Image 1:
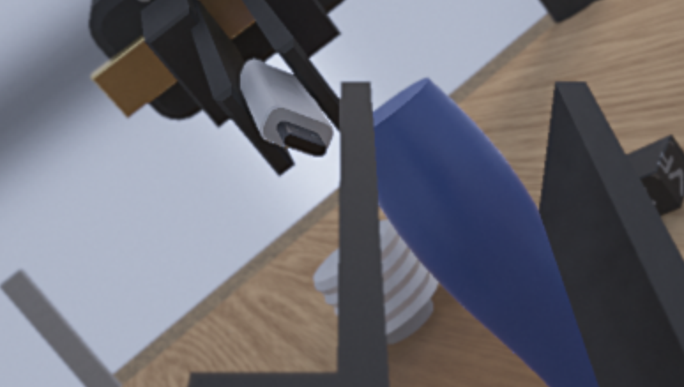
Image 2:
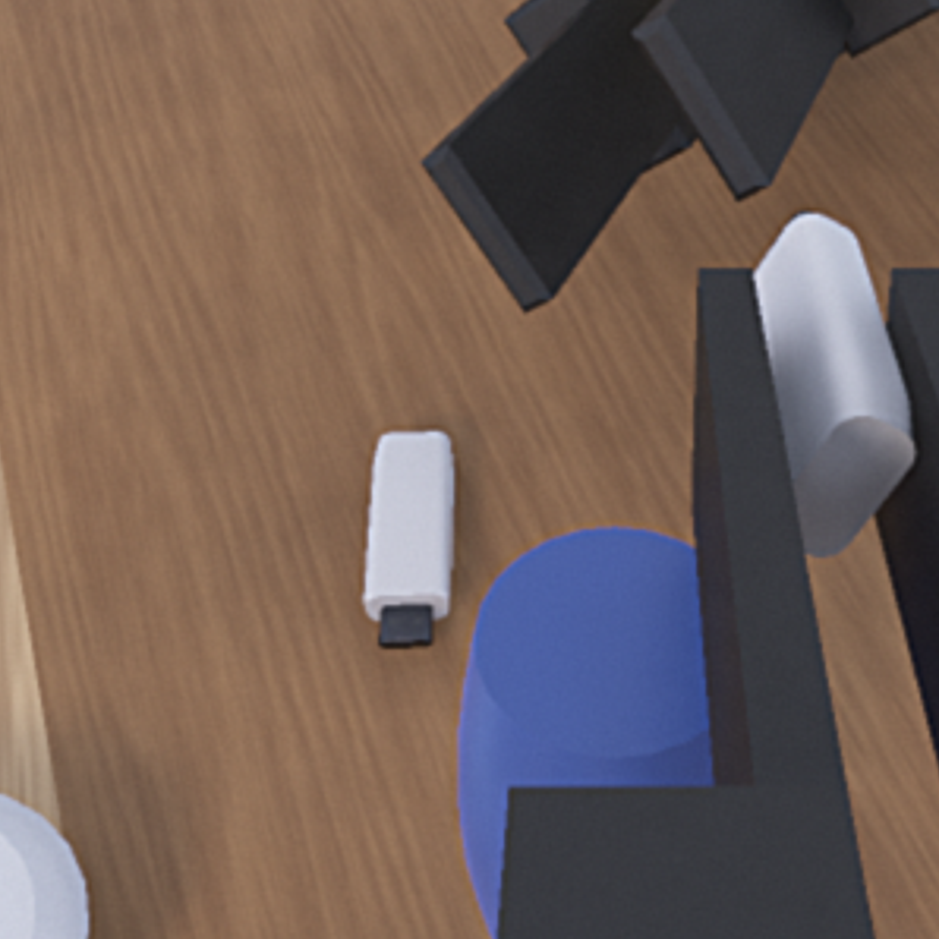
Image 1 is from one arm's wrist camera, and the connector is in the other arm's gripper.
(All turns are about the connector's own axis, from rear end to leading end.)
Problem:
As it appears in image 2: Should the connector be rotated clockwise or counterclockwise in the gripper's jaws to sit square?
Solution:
counterclockwise
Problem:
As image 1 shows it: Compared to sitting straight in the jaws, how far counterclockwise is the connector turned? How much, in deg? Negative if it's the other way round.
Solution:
30
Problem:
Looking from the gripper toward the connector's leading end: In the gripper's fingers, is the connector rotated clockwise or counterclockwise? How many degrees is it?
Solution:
clockwise, 30 deg
